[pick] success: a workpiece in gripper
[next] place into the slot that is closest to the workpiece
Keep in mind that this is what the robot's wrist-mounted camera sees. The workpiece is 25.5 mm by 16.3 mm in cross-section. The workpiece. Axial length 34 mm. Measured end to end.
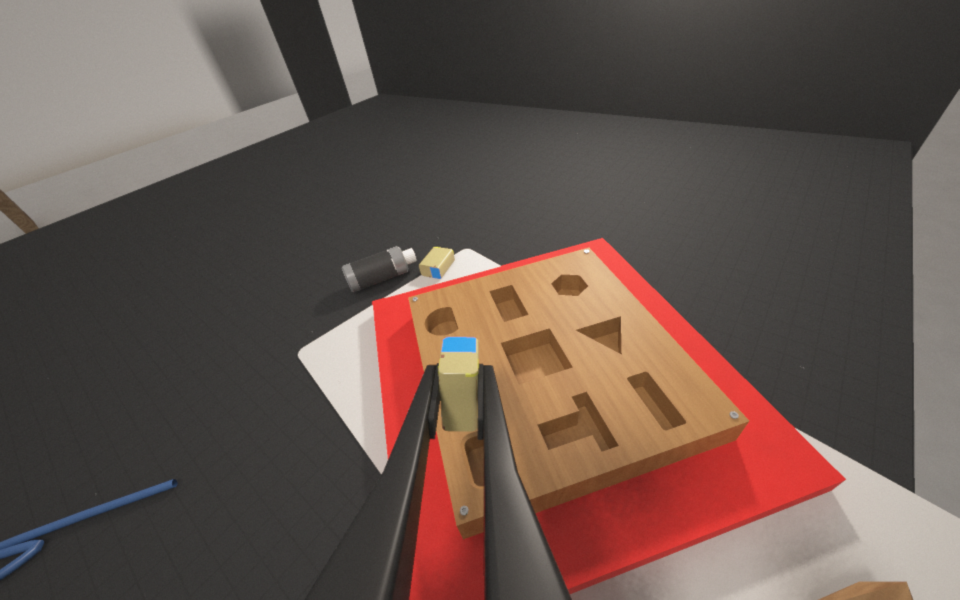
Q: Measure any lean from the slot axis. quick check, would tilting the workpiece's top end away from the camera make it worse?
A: yes

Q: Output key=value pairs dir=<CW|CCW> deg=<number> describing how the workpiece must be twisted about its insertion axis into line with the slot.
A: dir=CCW deg=15

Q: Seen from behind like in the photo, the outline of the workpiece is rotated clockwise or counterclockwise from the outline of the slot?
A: clockwise

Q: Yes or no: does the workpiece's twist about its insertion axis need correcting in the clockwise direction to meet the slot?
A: No

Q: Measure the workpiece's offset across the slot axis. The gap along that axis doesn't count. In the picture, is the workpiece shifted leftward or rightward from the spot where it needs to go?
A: It's shifted leftward.

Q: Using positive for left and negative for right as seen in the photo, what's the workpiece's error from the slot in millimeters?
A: +6 mm

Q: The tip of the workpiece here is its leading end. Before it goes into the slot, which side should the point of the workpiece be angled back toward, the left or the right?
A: It should be angled back toward the right.

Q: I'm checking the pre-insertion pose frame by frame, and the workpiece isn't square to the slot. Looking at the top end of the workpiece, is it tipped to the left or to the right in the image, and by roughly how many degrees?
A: To the right, about 10°
